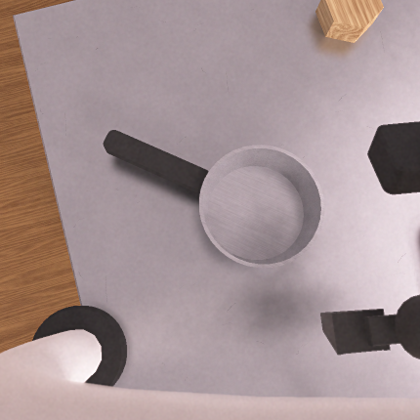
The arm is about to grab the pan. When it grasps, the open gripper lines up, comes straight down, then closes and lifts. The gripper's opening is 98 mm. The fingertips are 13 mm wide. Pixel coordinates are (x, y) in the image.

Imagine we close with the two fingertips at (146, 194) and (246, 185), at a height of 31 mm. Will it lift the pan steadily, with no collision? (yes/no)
no
